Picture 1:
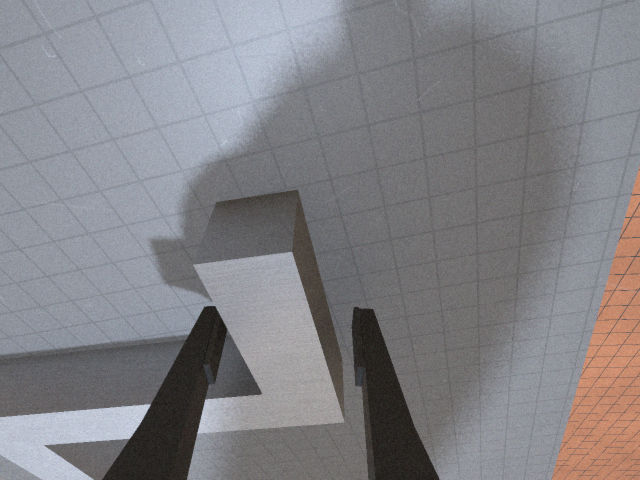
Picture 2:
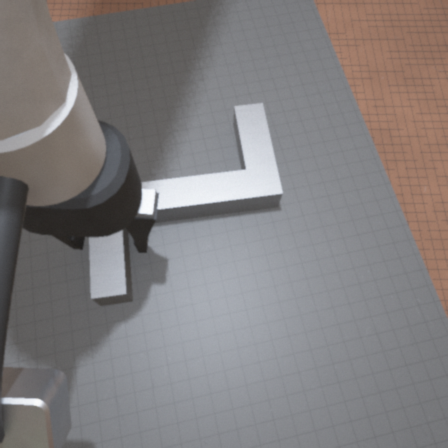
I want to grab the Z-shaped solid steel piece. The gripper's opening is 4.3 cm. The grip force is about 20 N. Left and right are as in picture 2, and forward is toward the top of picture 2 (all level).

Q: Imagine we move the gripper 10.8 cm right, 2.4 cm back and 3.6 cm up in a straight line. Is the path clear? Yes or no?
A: No
